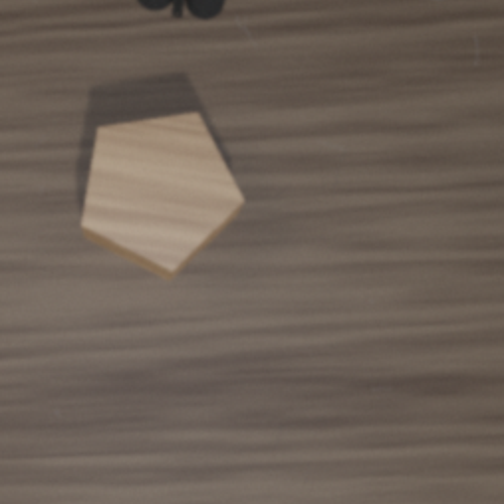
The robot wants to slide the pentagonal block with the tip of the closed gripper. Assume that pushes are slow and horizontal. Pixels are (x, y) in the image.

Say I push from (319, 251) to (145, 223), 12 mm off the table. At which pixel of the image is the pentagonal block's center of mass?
(157, 194)

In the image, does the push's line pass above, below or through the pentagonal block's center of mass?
Below it

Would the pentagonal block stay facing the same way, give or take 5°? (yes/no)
no
